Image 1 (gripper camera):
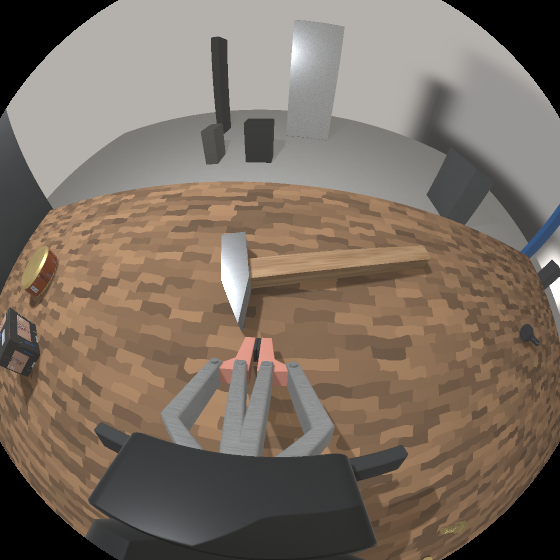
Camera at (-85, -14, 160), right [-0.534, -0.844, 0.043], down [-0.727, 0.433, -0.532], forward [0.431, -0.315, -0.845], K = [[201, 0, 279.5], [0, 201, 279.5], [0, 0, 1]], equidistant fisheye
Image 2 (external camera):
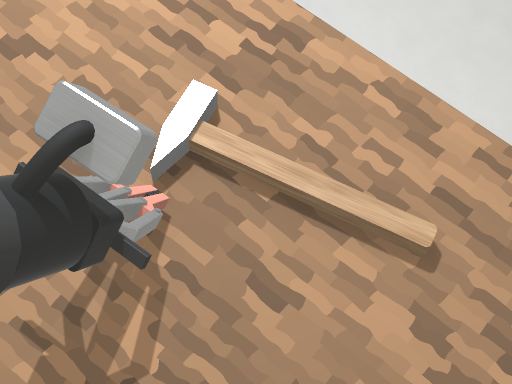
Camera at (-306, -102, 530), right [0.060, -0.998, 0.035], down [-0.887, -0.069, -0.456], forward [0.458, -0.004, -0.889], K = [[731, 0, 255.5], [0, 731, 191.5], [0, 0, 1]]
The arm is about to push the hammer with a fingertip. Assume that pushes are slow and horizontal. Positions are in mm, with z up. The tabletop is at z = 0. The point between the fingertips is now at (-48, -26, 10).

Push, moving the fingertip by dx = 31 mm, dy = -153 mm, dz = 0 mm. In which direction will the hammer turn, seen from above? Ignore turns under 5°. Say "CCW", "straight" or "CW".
CCW

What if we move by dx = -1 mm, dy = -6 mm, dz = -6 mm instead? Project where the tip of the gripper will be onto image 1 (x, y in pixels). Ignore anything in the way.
(266, 342)

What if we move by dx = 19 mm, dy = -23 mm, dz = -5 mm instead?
(271, 312)
